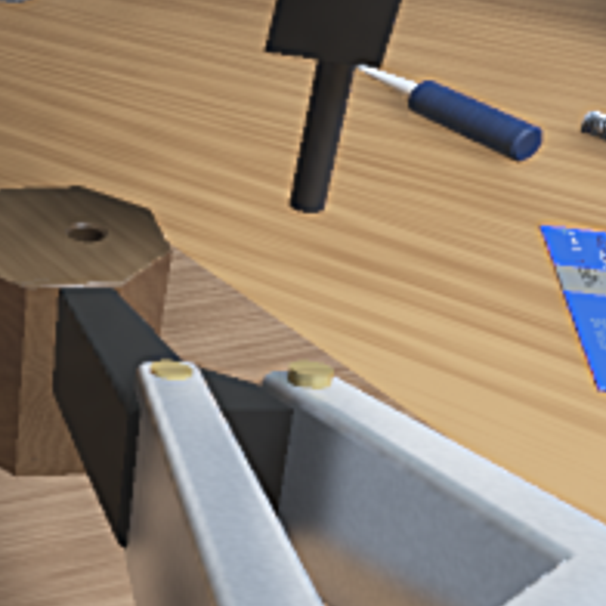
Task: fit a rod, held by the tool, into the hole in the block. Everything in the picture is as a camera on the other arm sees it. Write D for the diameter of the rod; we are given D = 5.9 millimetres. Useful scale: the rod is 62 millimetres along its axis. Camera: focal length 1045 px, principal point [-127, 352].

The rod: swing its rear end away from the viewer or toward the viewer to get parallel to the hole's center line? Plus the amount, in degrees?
0.8° toward
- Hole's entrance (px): [86, 232]
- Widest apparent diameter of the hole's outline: 35 px
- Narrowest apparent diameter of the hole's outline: 16 px
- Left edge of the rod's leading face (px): [288, 204]
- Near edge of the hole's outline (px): [83, 240]
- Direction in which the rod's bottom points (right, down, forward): [0.04, 0.84, 0.55]
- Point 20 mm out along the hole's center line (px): [95, 134]
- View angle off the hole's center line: 62.6°
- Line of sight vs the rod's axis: 65.9°
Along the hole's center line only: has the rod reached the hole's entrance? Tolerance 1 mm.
No
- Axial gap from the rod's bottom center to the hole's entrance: 12.1 mm
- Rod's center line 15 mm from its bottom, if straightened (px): [325, 123]
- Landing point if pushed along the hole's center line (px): [293, 266]
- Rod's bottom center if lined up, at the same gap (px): [92, 174]
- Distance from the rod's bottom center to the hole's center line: 37.8 mm
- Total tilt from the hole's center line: 1.1°
